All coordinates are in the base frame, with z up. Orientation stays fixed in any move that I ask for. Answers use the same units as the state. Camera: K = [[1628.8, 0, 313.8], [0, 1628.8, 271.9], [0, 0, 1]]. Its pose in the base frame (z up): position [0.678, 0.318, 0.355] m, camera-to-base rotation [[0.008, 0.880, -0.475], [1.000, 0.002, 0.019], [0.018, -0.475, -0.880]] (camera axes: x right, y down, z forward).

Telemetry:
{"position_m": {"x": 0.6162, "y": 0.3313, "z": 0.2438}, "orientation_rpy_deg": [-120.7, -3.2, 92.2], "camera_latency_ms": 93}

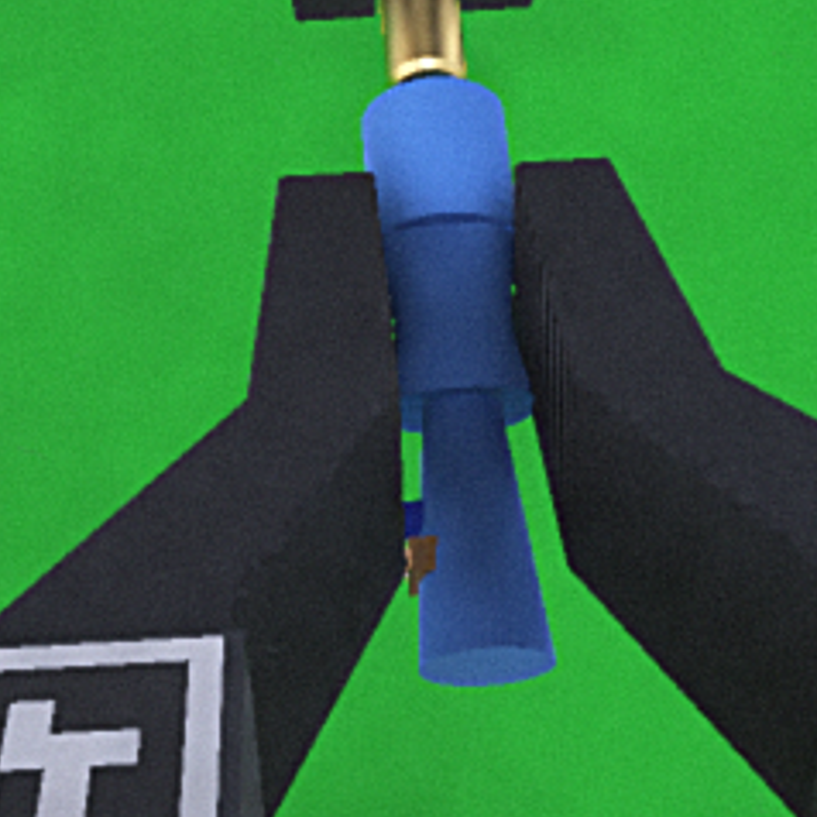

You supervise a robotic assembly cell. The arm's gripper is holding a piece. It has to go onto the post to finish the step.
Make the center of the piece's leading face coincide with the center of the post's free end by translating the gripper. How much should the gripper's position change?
{"x": -0.0028, "y": -0.0003, "z": -0.0001}
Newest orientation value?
[-120.7, -3.2, 92.2]
